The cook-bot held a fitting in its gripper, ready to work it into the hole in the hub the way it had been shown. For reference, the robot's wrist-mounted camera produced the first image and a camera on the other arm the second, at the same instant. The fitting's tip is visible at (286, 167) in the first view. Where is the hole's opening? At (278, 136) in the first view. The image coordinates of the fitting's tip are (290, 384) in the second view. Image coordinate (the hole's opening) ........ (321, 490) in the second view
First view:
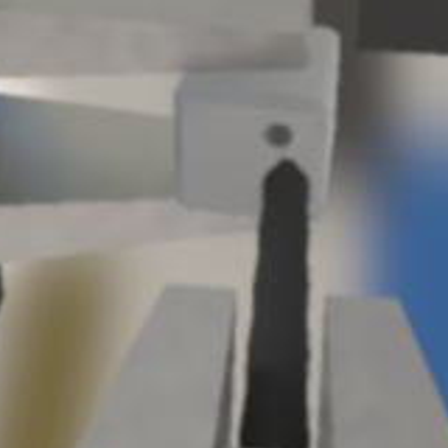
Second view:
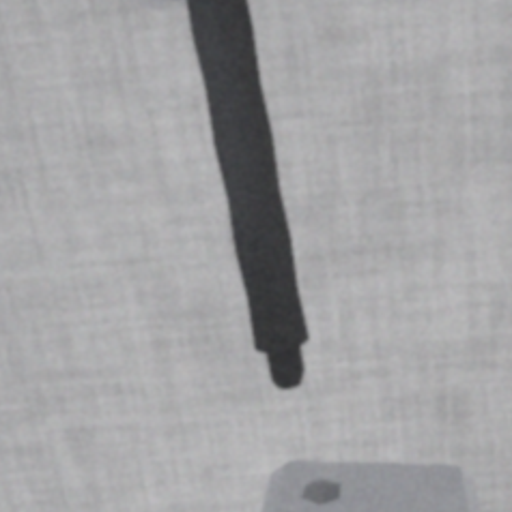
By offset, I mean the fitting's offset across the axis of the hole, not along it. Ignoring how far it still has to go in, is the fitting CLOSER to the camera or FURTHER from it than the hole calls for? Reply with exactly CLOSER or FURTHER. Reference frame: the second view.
FURTHER
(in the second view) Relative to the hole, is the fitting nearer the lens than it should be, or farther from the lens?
Farther
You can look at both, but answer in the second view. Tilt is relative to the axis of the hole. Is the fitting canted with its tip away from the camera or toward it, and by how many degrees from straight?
Tip toward the camera, 7°
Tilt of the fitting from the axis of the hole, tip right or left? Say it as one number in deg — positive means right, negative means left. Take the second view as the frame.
+9
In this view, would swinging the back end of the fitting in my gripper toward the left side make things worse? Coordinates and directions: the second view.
Yes
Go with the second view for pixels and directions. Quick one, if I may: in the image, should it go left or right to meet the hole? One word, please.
right
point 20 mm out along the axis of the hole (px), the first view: (255, 236)
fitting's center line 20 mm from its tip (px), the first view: (282, 258)
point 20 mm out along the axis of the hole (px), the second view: (321, 310)
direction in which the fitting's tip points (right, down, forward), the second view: [0.15, 0.96, 0.22]
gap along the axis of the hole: 10.8 mm
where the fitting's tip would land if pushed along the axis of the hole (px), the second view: (291, 474)
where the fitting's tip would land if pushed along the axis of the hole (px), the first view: (297, 118)
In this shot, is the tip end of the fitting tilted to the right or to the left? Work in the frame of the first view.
It's tilted to the left.
